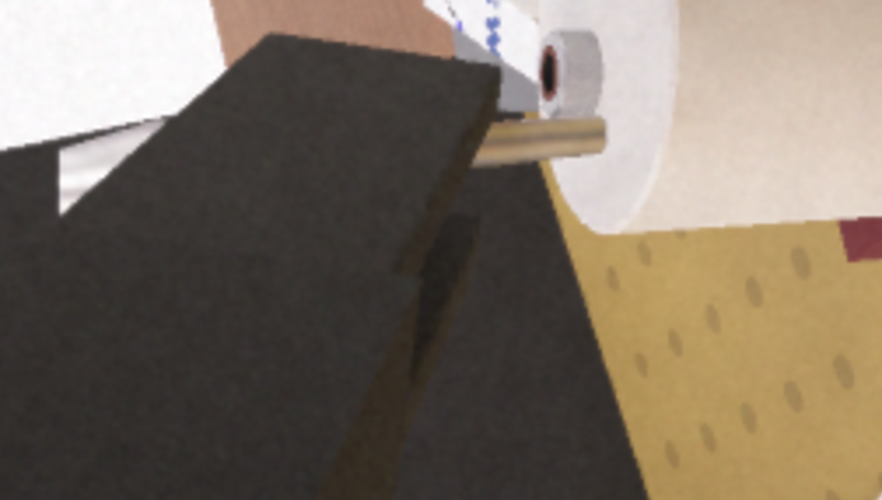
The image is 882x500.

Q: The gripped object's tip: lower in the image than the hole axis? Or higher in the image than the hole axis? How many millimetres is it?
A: Lower, 6 mm
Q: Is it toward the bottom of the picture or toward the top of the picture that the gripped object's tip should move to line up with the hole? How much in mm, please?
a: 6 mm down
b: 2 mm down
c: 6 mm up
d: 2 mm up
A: c
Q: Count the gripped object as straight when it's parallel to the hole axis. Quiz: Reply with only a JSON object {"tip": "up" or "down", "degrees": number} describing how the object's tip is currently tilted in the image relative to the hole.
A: {"tip": "up", "degrees": 3.7}
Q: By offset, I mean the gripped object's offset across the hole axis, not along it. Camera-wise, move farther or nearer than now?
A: Farther
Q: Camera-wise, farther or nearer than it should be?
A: Nearer
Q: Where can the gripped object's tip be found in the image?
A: (604,132)
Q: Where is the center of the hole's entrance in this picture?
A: (549,73)
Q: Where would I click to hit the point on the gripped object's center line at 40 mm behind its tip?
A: (163,177)
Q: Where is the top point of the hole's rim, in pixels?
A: (549,53)
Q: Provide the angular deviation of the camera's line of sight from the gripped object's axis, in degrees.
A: 68.3 degrees
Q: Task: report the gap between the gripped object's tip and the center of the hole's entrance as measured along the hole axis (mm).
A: 2 mm
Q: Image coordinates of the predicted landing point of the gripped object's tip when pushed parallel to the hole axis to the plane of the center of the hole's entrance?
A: (618,132)
